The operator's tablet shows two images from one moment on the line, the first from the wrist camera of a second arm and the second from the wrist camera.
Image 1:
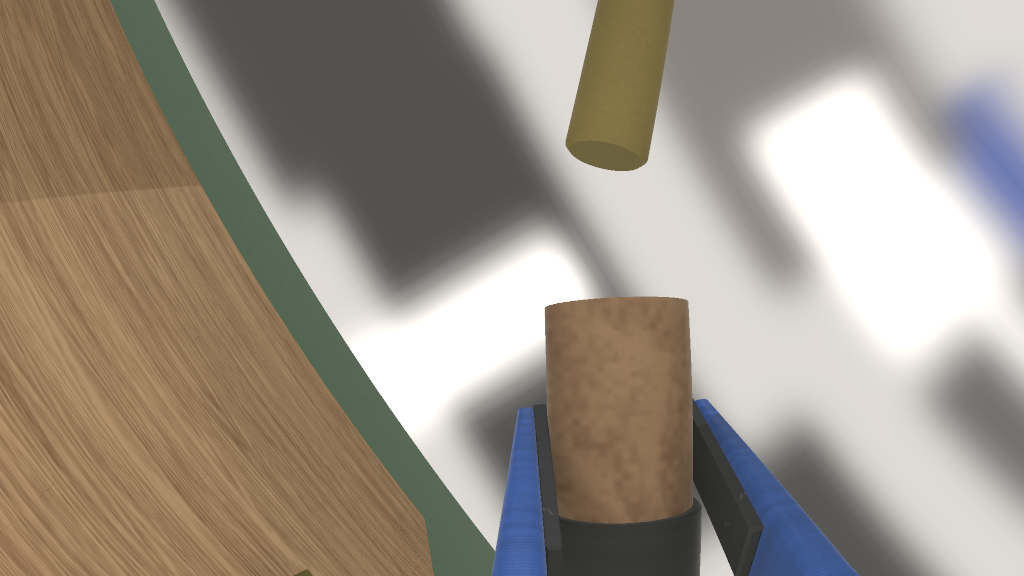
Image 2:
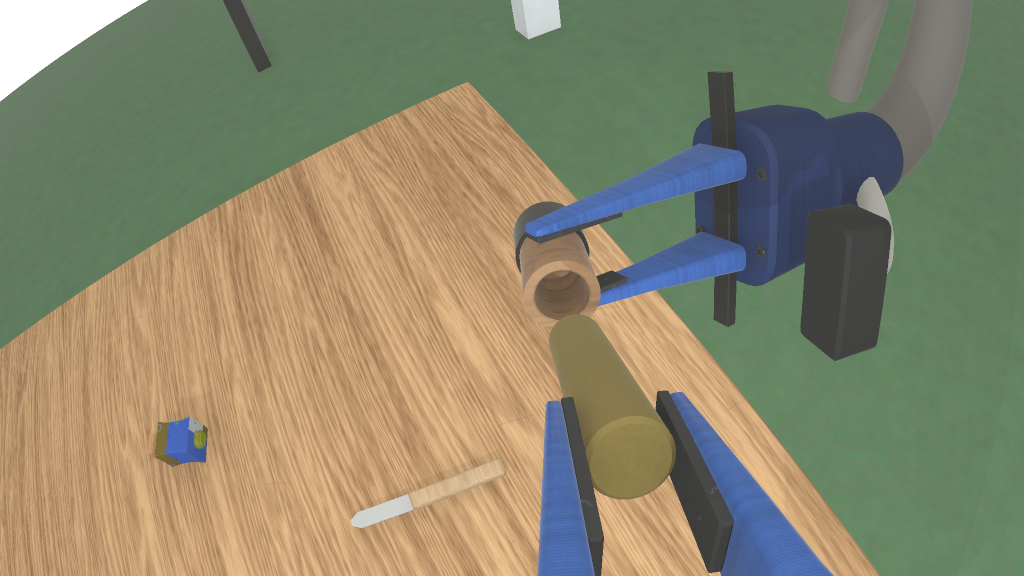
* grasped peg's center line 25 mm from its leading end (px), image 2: (588, 368)
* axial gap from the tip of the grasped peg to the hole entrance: 26 mm

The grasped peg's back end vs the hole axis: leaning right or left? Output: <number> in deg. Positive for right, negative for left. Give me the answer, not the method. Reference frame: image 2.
3

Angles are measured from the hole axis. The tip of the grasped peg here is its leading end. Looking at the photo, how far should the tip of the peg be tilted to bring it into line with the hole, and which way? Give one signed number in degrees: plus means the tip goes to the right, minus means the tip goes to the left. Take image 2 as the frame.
3°
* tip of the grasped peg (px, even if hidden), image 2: (575, 339)

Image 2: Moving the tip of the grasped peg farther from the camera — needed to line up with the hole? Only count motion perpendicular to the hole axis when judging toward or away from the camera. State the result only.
no

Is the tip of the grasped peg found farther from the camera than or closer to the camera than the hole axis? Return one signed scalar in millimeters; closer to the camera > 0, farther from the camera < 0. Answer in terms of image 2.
-1
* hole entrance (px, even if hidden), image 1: (616, 305)
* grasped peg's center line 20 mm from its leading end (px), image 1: (624, 61)
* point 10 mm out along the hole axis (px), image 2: (565, 311)

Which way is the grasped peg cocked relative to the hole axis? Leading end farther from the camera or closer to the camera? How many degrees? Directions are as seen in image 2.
15° farther
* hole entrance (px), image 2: (562, 296)
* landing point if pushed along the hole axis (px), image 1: (614, 305)
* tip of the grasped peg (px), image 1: (605, 156)
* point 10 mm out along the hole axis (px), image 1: (613, 248)

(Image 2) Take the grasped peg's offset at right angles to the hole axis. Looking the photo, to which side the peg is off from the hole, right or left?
Right

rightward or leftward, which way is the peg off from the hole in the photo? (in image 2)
rightward
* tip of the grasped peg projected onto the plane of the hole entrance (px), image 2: (565, 297)
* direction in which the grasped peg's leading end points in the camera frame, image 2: [-0.02, -0.18, 0.98]
